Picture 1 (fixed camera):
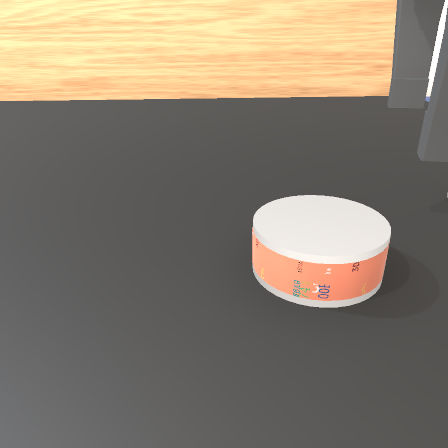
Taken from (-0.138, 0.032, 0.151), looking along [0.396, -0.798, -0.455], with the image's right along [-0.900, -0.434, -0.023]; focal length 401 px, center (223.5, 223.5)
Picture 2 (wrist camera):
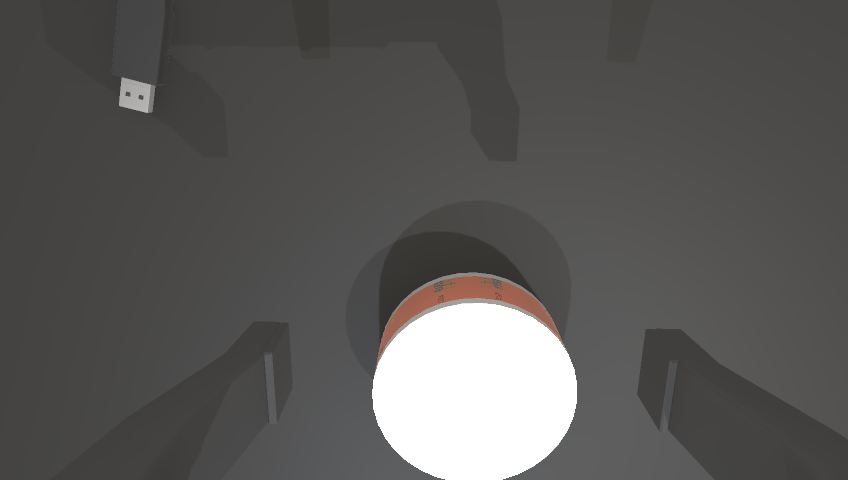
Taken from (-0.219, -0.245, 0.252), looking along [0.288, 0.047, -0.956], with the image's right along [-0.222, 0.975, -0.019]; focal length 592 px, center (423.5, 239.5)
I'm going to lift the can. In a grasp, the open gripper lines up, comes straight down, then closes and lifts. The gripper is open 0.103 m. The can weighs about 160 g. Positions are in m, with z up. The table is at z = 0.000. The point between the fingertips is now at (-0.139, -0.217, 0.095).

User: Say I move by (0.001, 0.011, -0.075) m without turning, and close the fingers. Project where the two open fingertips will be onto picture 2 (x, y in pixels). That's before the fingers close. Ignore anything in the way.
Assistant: (359, 276) and (606, 280)

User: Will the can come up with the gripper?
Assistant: No.
